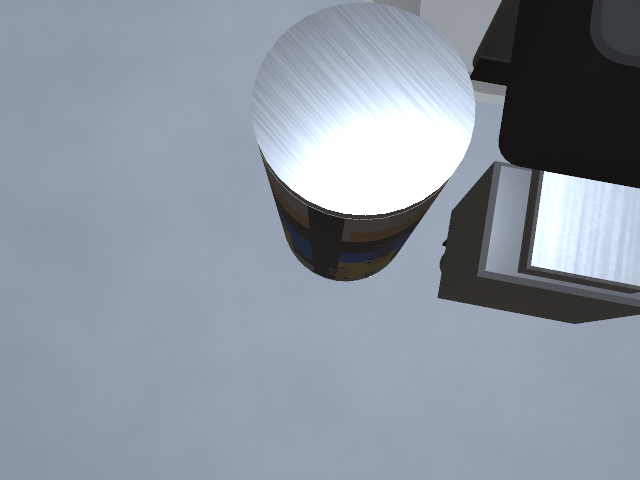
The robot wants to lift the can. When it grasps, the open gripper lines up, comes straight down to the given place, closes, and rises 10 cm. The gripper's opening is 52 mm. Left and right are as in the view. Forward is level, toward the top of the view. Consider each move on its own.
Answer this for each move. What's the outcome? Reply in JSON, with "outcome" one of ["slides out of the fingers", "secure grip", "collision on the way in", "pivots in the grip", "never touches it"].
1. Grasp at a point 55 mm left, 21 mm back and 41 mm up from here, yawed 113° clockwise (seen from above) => {"outcome": "slides out of the fingers"}
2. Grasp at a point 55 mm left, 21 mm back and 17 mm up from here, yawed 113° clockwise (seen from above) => {"outcome": "slides out of the fingers"}
